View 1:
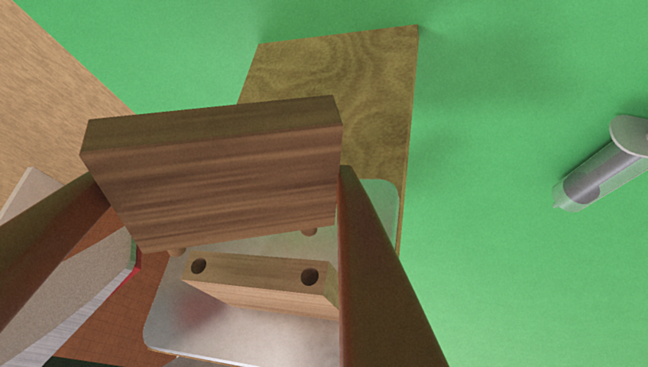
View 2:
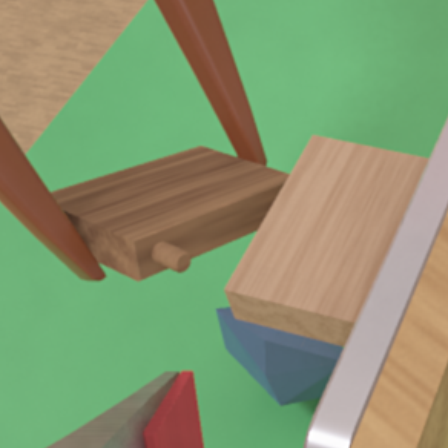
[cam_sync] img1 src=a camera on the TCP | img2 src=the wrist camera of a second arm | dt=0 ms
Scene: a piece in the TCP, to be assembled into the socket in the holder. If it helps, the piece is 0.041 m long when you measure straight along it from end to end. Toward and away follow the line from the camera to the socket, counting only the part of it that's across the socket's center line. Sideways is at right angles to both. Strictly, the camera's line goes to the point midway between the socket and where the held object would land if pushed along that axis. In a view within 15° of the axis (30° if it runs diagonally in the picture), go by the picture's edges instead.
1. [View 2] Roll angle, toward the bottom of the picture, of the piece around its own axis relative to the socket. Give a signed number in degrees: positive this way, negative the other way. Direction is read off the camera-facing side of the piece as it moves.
-23

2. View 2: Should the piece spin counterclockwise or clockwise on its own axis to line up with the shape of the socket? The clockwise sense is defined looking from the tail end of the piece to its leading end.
Clockwise

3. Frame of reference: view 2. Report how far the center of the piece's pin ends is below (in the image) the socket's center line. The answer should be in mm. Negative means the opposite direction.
4

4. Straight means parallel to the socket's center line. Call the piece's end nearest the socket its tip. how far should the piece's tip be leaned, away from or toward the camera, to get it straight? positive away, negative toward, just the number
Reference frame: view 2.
+19°

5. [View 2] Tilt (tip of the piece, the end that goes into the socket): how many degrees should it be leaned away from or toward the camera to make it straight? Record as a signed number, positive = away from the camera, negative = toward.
19°

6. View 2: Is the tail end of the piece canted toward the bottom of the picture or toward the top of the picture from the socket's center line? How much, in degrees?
Up, 6°

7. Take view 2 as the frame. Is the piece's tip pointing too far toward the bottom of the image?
Yes

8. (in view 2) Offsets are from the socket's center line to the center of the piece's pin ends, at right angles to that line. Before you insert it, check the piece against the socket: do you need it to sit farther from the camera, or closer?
Closer

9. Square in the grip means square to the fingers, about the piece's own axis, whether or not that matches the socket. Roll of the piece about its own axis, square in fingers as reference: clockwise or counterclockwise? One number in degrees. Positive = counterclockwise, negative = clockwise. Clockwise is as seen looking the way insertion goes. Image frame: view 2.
13
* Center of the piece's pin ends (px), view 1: (245, 240)
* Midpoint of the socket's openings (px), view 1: (251, 270)
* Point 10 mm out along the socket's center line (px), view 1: (233, 257)
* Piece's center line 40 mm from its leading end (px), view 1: (217, 125)
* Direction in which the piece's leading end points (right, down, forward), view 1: [-0.03, 0.64, 0.77]
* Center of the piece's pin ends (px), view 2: (249, 234)
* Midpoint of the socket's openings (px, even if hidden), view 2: (275, 222)
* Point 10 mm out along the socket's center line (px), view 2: (230, 212)
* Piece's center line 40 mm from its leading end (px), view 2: (129, 188)
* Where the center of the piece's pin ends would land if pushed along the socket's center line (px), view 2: (280, 242)
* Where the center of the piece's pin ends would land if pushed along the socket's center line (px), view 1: (256, 250)
